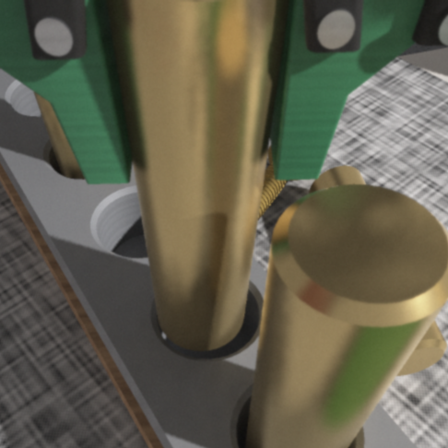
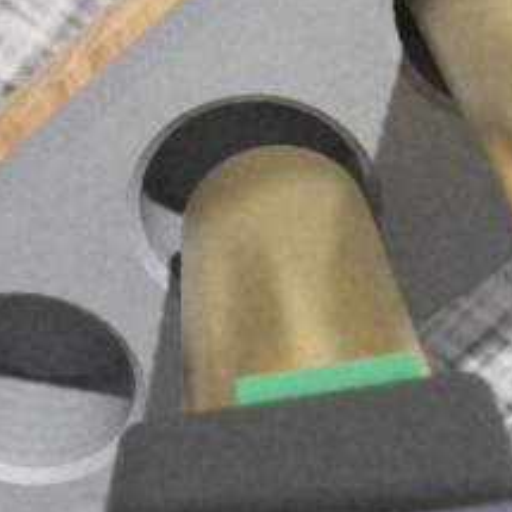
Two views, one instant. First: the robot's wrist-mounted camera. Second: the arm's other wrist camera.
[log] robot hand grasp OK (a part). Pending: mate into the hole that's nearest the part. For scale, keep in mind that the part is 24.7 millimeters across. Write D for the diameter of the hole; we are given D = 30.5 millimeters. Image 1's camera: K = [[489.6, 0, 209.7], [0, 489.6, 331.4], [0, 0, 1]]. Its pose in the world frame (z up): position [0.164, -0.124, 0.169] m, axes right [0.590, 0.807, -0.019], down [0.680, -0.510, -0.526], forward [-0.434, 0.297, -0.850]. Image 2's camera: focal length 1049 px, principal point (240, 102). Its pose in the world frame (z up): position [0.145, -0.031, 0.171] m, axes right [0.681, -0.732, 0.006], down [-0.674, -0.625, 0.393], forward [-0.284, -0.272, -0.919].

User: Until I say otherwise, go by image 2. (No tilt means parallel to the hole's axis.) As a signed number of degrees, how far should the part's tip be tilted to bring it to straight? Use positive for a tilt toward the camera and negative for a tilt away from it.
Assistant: +2°
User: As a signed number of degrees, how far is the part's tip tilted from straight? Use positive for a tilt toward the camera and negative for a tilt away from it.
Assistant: -2°
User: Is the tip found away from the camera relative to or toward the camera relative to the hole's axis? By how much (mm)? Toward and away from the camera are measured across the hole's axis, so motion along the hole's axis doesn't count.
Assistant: 1.7 mm away
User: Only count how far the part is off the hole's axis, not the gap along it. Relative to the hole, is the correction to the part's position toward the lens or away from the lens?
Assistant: Toward the lens
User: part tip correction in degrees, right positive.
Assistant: 3
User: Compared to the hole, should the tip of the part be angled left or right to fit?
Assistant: Right.
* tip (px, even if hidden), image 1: (200, 315)
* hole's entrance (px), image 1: (208, 310)
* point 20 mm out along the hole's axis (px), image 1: (206, 267)
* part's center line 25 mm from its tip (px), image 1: (200, 264)
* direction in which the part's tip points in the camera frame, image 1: [-0.01, 0.48, 0.88]
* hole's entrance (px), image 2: (254, 212)
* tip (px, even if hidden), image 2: (274, 225)
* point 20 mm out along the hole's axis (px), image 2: (257, 298)
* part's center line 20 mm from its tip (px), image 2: (289, 307)
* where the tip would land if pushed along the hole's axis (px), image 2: (274, 222)
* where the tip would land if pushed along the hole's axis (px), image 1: (201, 317)
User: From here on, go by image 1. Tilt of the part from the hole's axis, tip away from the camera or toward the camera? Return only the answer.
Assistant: away
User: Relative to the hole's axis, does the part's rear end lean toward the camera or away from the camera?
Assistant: toward
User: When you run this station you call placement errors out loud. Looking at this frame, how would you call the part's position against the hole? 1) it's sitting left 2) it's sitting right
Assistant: 1
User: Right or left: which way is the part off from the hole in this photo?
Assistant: It's off to the left.
